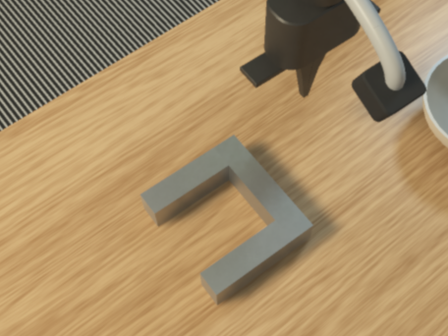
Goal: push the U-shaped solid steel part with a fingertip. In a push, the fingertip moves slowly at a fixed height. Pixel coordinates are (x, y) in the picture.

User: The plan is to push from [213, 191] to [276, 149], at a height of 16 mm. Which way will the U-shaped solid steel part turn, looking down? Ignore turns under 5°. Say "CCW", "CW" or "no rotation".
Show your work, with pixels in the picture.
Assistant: In the picture, it goes mostly right.
The center of mass is at [234, 210].
The push's line passes above the center of mass.
Pushing right, above the center of mass, turns it clockwise.
Answer: CW
